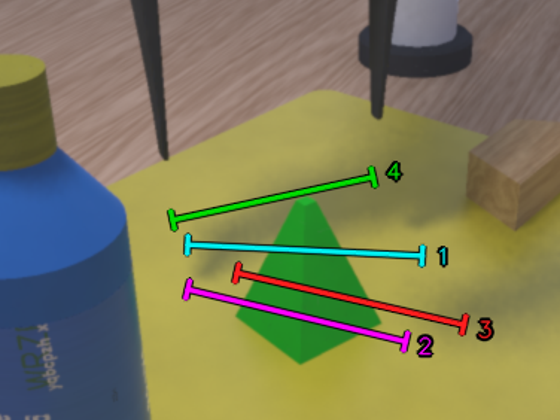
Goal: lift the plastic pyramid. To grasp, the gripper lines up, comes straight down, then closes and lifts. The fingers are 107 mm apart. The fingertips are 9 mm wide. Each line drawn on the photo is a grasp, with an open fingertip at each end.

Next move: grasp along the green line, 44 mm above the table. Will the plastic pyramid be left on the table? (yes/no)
yes
